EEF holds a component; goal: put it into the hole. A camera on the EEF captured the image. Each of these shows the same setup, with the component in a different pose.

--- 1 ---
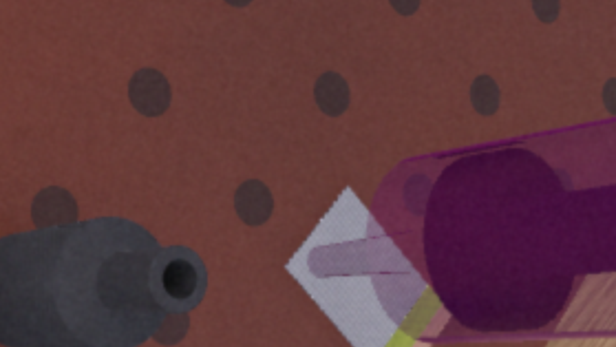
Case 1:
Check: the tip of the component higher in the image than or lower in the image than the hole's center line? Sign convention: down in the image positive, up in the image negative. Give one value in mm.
-0.8
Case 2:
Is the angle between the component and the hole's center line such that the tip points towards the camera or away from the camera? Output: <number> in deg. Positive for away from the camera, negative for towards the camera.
-8
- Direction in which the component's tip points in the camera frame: [-0.61, 0.05, 0.79]
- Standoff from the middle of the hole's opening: 19.1 mm

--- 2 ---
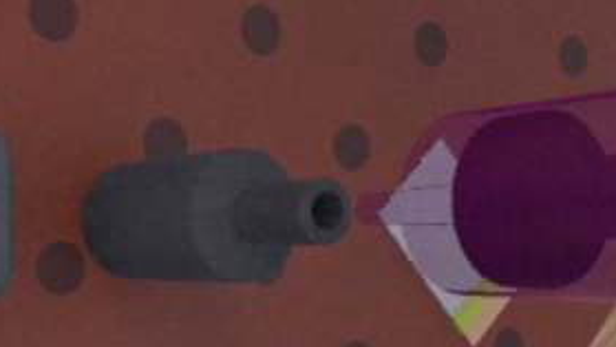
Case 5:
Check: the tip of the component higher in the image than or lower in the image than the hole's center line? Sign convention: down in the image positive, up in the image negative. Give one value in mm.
0.0
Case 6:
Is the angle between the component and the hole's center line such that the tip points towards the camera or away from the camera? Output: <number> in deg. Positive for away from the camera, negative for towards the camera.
0
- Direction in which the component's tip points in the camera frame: [-0.51, -0.03, 0.86]
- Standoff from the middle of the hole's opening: 8.7 mm

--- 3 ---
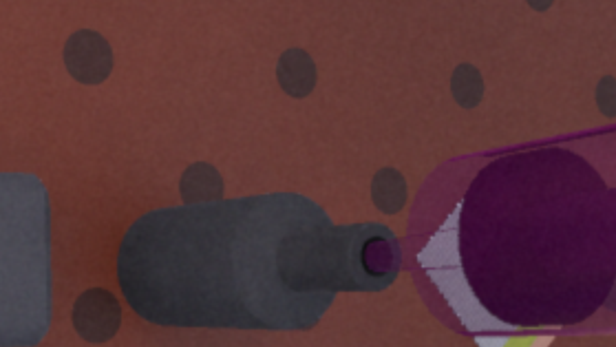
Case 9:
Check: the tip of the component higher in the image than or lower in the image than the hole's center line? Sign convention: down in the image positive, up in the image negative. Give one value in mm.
0.0
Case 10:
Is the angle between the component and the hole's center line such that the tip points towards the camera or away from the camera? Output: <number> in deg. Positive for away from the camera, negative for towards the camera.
+1
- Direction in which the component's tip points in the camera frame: [-0.49, 0.04, 0.87]
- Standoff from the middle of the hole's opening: 1.3 mm

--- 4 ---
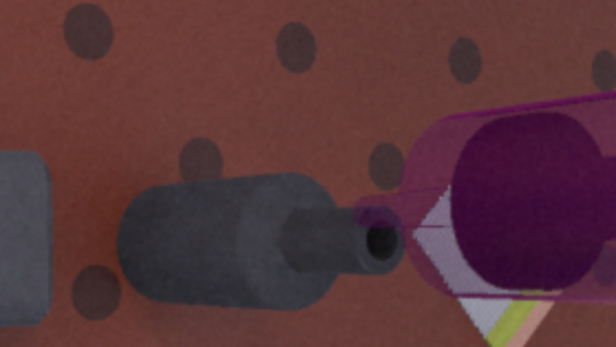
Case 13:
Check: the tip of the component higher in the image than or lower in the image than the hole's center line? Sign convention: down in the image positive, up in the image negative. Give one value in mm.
-4.1
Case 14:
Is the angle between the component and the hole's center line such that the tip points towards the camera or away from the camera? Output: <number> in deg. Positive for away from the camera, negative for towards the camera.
0
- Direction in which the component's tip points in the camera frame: [-0.52, -0.03, 0.86]
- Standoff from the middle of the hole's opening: 0.7 mm

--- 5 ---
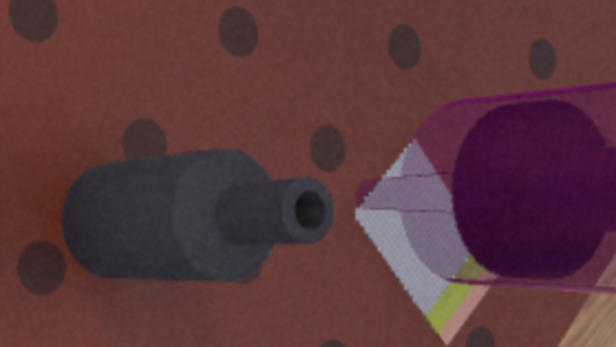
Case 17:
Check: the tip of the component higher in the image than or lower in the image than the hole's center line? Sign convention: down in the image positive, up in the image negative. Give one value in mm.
-1.9
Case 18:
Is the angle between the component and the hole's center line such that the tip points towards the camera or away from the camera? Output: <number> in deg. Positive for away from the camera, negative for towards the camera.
+2
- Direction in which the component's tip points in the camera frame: [-0.51, -0.06, 0.86]
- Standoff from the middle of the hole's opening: 11.9 mm

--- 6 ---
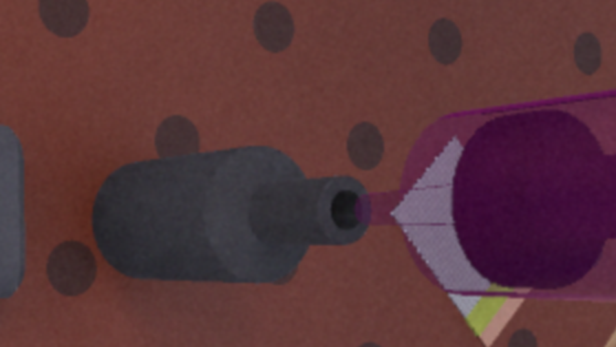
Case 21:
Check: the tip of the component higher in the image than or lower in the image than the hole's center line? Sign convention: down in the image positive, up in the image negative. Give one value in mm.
0.0
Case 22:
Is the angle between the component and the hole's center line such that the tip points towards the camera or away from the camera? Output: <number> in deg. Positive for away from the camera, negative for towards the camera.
0
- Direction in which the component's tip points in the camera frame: [-0.51, -0.03, 0.86]
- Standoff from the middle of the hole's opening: 4.4 mm

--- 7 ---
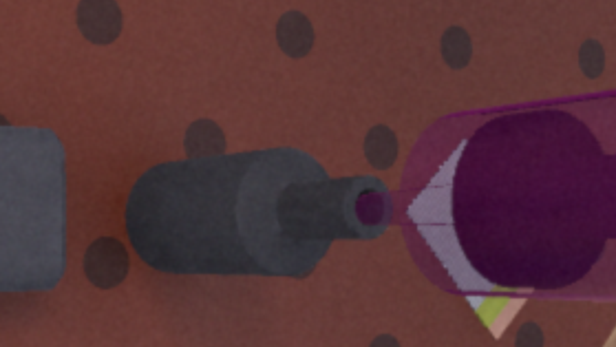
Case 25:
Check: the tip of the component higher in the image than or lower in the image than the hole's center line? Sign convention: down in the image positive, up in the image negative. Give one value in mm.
+0.2
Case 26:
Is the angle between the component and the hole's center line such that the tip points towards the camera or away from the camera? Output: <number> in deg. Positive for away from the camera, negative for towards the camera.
0
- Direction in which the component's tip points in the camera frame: [-0.51, -0.03, 0.86]
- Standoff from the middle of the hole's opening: 12.8 mm

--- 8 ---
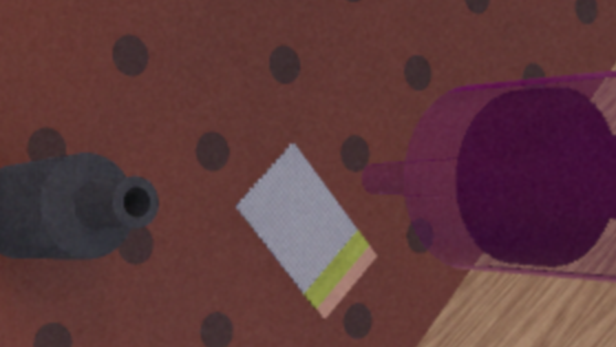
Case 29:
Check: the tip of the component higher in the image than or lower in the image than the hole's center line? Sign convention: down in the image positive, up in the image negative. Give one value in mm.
-0.7
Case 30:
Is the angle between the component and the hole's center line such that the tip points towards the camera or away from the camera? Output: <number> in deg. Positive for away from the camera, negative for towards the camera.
0
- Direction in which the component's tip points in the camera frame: [-0.50, -0.09, 0.86]
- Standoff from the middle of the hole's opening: 68.9 mm
